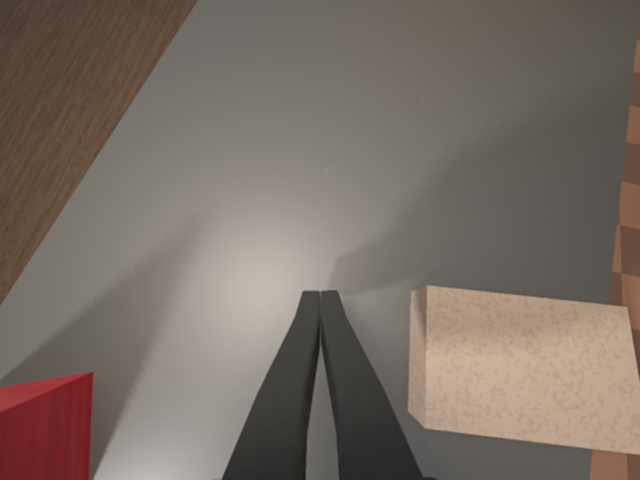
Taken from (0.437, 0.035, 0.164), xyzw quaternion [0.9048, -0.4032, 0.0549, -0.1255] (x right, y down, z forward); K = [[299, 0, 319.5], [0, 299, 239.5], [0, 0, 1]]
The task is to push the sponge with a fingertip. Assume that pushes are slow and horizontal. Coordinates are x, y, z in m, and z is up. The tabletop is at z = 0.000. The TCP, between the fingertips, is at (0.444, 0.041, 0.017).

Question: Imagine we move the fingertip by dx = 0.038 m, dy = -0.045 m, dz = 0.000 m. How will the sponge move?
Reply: It slides, and turns clockwise by about 5° (seen from above).
